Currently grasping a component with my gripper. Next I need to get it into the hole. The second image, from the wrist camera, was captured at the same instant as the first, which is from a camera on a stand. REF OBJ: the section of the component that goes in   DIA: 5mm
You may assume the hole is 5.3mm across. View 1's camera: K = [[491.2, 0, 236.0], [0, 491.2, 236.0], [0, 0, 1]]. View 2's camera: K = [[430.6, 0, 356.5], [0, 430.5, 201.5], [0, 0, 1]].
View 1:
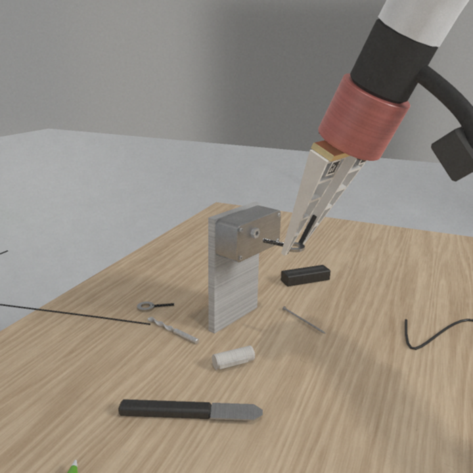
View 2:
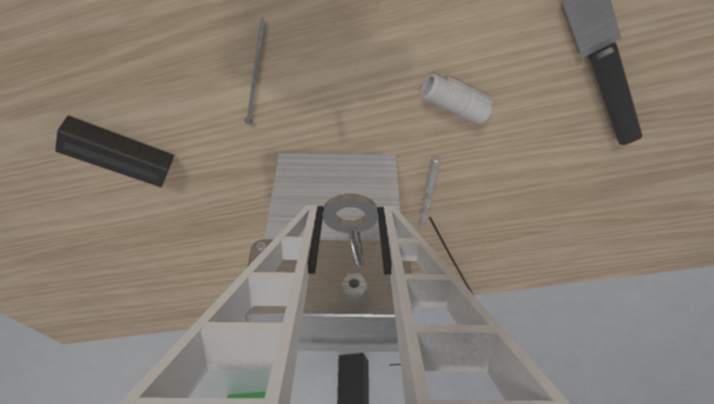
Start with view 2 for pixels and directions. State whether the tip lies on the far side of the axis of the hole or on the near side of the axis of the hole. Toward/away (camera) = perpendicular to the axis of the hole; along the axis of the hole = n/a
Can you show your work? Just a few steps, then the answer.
View 2: tip at (359, 262), hole at (354, 283)
View 1: tip at (263, 240), hole at (256, 233)
Let g be the gap along the axis, d the offset away from view 2's camera, and s the offset to the right in view 2
s ≈ 1.9 mm
In view 2 it looks 9.3 mm out along the axis: 0.49 g + 0.87 d - 0.01 s = 9.3
In view 1 it looks 8.7 mm out along the axis: 0.83 g + 0.21 d - 0.51 s = 8.7
Solving: g = 10.4 mm, d = 4.8 mm
Answer: far side
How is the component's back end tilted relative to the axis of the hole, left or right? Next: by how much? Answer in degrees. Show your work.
Tip at (359, 262)
30 mm back along its center line: (352, 223)
If it were straight, that would be at (361, 222)
The difference has a component of 8.8 px left
At about 2.48 px/mm, that's 8.8 / 2.48 = 3.5 mm
Its back end leans asin(3.5 / 30) = 7° that way, so its tip points right
Answer: left, 7°
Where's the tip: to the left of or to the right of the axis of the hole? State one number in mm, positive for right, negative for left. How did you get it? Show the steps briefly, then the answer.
Tip at (359, 262), hole at (354, 283)
Gap along the axis ≈ 10.4 mm
Pushed straight in, it lands at (358, 274)
Its miss has a component of 4.1 px right
Scale that way ≈ 2.12 px/mm
Offset = 4.1 / 2.12 = 1.9 mm
Answer: 1.9
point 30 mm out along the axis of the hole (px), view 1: (280, 239)
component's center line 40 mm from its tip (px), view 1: (297, 247)
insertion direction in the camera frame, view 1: [-0.78, -0.23, 0.58]
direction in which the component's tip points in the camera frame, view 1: [-0.85, -0.19, 0.50]
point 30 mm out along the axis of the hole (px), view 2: (355, 246)
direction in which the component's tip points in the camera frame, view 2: [0.10, 0.63, 0.77]
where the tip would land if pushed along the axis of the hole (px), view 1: (255, 238)
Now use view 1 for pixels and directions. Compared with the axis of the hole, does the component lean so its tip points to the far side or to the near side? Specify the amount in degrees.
near side, 6°
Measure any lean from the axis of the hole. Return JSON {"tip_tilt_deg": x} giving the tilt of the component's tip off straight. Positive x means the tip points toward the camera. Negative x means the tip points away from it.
{"tip_tilt_deg": 6}
